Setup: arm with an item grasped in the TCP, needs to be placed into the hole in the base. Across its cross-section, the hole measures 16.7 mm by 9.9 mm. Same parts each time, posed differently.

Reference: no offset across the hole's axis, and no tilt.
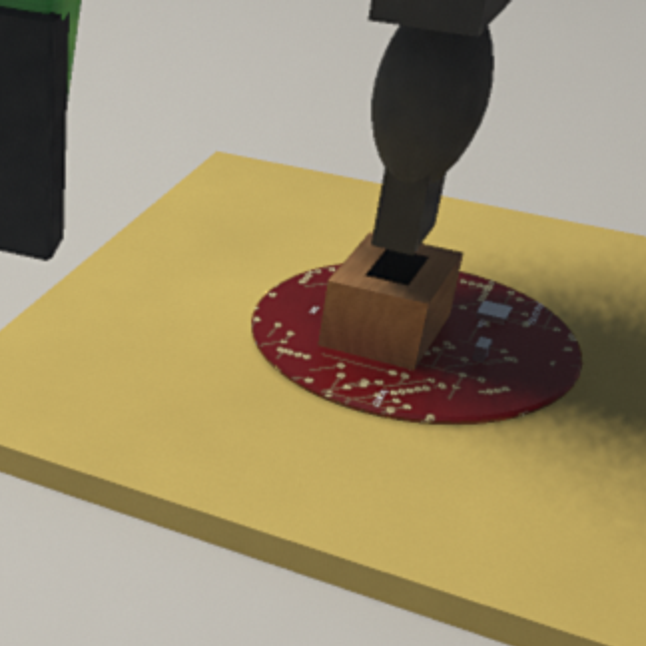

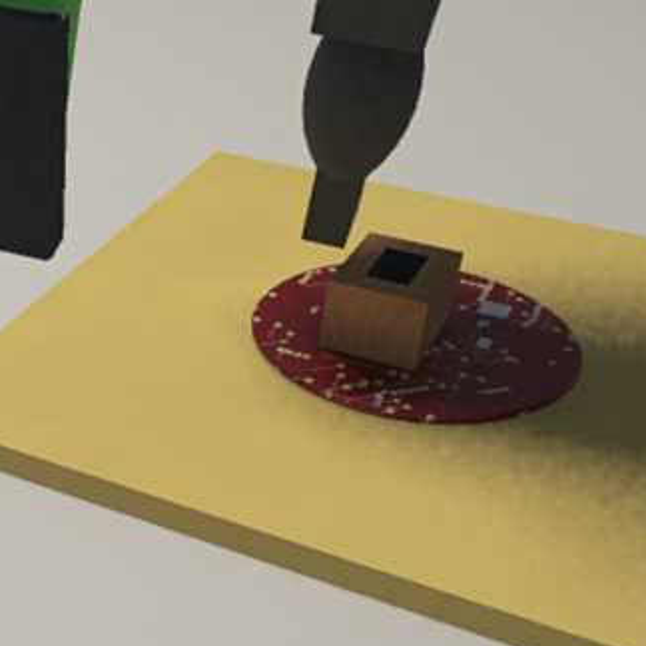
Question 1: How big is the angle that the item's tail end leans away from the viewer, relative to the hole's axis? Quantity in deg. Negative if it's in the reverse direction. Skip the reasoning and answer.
-7
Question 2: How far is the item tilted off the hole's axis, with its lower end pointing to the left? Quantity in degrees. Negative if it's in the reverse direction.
4
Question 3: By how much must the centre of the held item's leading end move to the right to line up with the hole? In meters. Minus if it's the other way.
0.0159
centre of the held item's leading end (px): (329, 226)
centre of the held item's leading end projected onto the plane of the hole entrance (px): (323, 265)

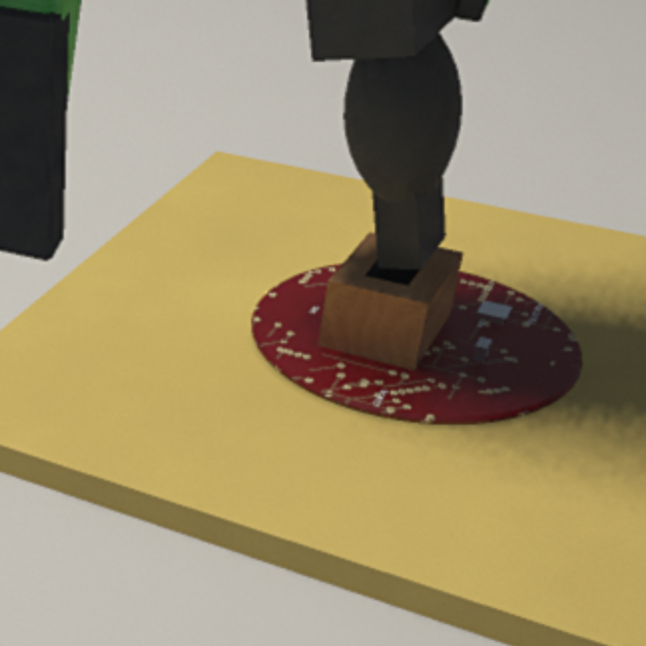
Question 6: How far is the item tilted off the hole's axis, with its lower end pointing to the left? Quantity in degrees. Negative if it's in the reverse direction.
-14
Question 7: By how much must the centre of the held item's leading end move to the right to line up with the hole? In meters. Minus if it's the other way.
-0.0027
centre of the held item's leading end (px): (412, 253)
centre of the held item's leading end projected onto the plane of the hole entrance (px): (410, 264)

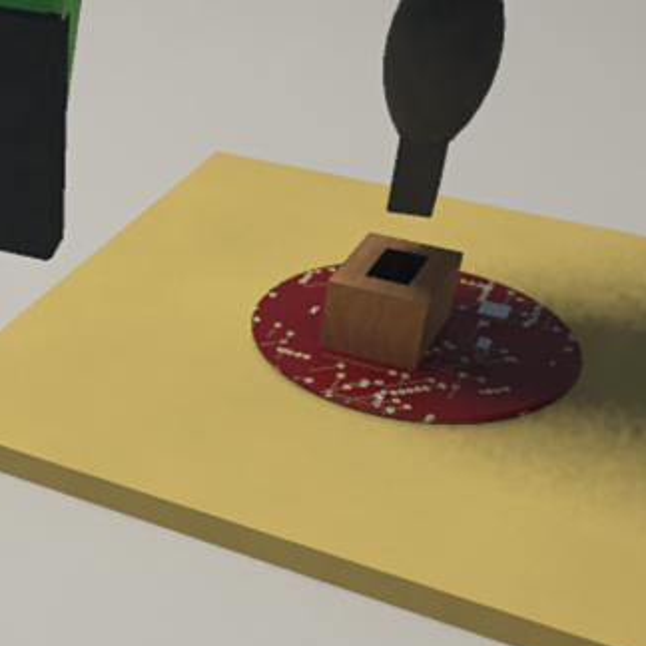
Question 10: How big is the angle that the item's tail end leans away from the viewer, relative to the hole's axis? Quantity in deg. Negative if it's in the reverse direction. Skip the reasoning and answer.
0
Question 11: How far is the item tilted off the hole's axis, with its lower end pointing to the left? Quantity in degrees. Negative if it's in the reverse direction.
0
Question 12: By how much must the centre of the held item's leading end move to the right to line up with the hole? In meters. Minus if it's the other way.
-0.0006
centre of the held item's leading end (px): (412, 201)
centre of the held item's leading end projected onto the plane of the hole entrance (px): (400, 262)

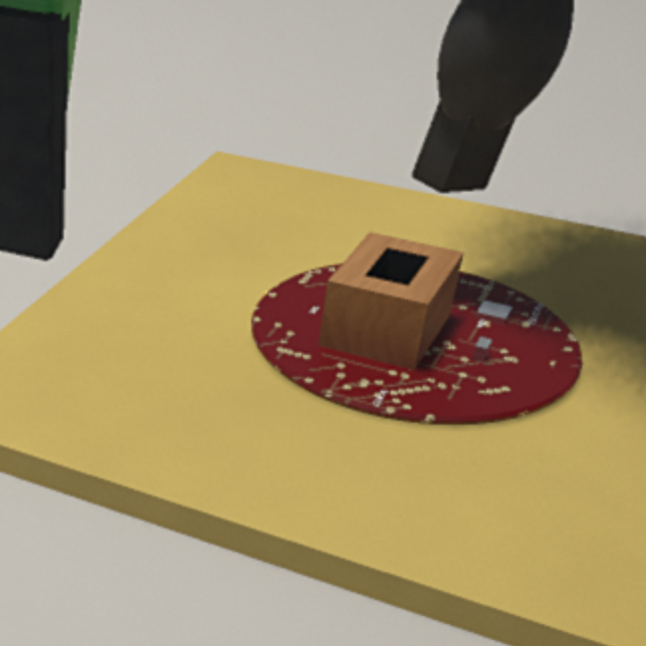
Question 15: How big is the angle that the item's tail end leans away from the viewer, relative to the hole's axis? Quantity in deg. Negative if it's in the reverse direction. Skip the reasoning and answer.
5
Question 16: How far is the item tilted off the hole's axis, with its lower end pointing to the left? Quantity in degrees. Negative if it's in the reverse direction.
10
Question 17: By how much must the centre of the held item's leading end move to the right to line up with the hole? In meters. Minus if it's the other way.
-0.0073
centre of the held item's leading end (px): (448, 183)
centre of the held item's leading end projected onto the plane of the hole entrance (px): (439, 223)

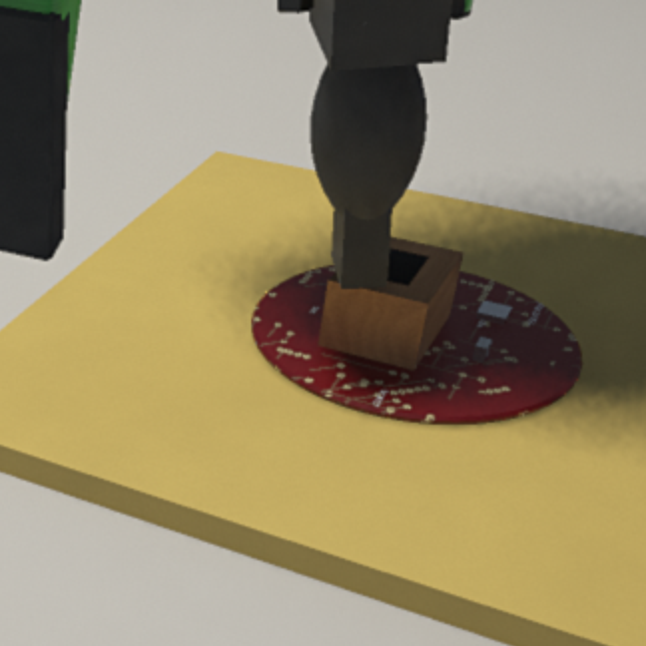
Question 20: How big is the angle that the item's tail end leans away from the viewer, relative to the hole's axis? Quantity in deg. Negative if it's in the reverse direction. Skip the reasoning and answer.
1
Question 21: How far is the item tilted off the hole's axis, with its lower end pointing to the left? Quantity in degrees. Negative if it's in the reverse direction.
-6
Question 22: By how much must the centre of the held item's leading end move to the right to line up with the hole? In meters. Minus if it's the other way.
0.0080
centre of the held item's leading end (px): (358, 273)
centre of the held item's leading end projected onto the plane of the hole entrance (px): (356, 281)

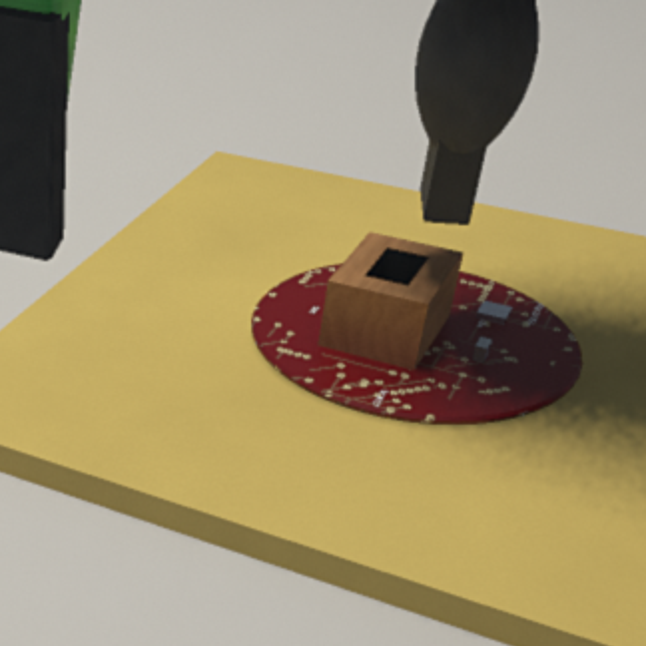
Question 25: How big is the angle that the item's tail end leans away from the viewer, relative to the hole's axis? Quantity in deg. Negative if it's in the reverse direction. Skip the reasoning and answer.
-1
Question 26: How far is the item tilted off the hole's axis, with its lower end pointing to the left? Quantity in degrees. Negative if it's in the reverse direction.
0
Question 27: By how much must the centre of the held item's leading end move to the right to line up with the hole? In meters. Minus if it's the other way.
-0.0071
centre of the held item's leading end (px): (443, 208)
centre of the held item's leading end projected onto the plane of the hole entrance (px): (431, 266)

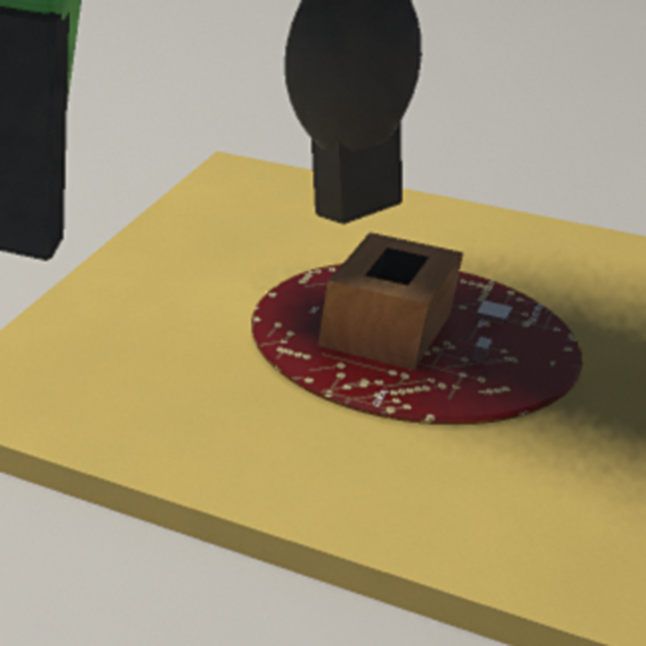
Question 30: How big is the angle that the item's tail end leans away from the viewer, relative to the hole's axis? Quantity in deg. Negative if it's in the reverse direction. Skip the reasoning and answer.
3
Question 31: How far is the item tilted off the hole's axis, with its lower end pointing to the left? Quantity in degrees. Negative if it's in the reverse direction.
-11
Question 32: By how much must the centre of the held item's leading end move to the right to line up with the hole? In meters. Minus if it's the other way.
0.0103
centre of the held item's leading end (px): (358, 210)
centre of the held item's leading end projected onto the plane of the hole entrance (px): (350, 260)
